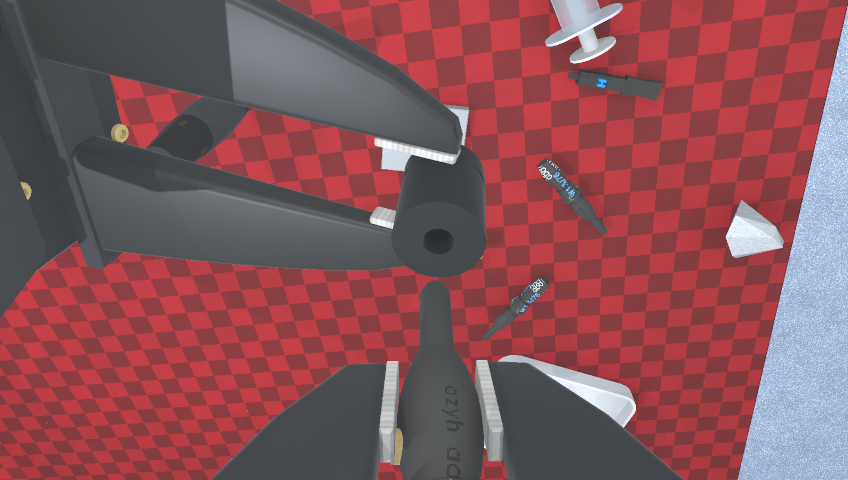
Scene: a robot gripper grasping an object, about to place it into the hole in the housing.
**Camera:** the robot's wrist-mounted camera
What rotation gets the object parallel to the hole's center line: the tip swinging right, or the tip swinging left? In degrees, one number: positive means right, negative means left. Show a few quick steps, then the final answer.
Tip at (434, 287)
30 mm back along its center line: (440, 449)
If it were straight, that would be at (420, 449)
The difference has a component of 20.1 px right
At about 8.06 px/mm, that's 20.1 / 8.06 = 2.5 mm
Its rear end leans asin(2.5 / 30) = 5° that way, so its tip points left
Answer: 5
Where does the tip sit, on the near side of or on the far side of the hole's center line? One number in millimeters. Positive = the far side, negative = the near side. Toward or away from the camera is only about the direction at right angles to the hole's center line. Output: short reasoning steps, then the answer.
Tip at (434, 287), hole at (438, 241)
Gap along the axis ≈ 10.5 mm
Pushed straight in, it lands at (438, 248)
Its miss has a component of 6.7 px to the far side
Scale that way ≈ 4.35 px/mm
Offset = 6.7 / 4.35 = 1.5 mm
Answer: 1.5
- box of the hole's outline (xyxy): [422, 228, 454, 254]
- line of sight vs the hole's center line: 38°
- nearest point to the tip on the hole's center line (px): (435, 280)
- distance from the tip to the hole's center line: 1.5 mm
